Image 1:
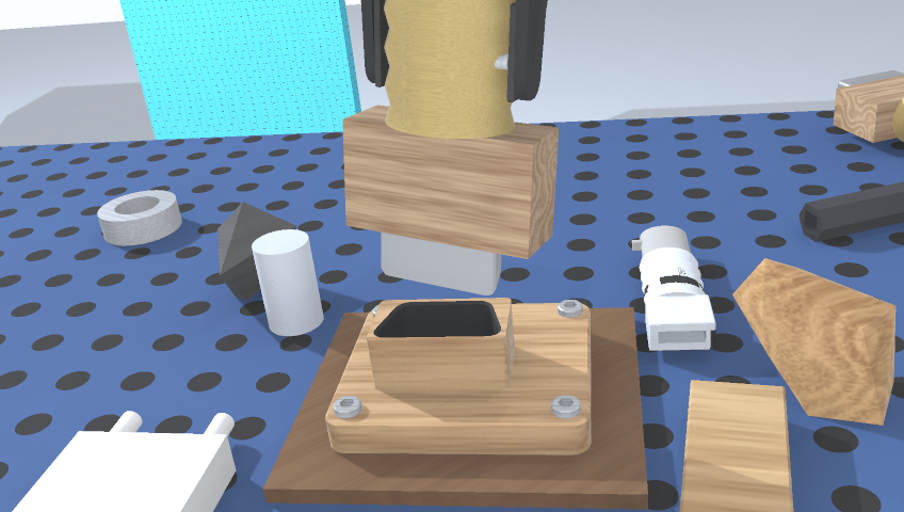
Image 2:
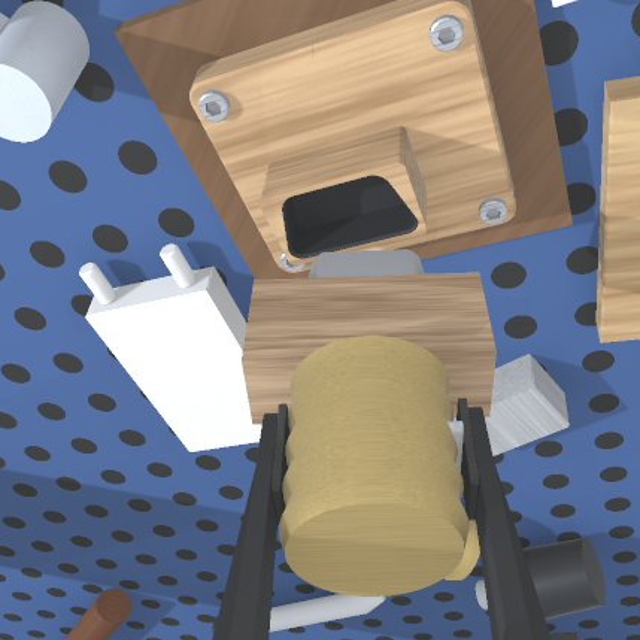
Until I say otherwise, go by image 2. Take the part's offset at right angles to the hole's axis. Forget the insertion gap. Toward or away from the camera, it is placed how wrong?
Too far away from the camera
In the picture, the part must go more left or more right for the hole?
More left
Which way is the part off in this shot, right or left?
It's off to the right.
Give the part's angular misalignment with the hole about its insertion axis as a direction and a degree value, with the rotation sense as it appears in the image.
clockwise 17 deg
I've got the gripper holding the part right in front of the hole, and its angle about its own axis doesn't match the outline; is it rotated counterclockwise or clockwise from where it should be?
It's rotated 17° clockwise from where it should be.
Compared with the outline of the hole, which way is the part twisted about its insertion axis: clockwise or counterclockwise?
It's twisted clockwise.
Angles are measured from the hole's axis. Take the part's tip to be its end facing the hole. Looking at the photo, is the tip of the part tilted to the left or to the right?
To the left.
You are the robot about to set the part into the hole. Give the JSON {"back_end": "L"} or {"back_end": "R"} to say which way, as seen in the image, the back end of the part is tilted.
{"back_end": "R"}
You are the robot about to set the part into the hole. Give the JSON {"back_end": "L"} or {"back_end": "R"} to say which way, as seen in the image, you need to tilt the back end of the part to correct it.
{"back_end": "L"}
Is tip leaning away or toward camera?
away
